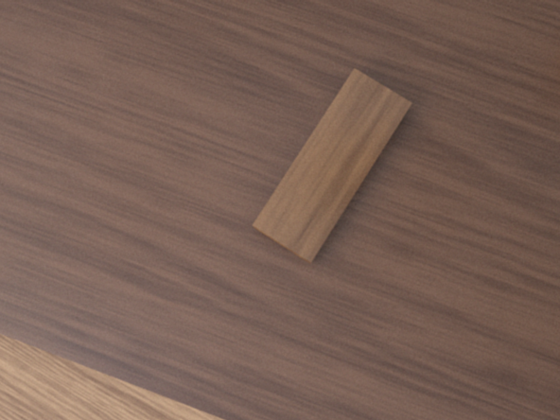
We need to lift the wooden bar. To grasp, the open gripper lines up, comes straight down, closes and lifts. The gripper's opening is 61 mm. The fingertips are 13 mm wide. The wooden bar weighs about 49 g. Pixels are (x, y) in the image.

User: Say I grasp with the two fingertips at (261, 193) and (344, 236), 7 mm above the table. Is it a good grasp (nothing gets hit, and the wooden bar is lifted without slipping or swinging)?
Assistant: Yes.
